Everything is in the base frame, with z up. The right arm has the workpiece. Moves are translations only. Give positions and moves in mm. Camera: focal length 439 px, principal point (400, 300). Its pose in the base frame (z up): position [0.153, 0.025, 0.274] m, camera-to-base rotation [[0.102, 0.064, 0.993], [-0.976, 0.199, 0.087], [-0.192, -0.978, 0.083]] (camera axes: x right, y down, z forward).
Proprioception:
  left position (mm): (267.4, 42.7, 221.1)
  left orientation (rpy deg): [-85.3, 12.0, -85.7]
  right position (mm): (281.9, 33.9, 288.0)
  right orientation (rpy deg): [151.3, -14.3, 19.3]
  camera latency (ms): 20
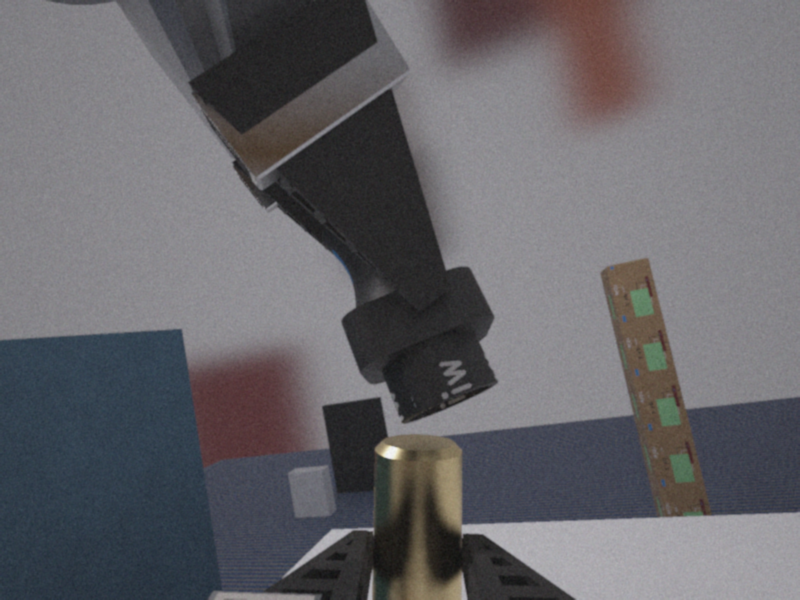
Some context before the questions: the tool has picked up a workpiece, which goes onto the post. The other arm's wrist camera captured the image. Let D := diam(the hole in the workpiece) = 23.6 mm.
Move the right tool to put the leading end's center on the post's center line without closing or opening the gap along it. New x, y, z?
(280.9, 41.9, 289.7)

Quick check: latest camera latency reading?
20 ms
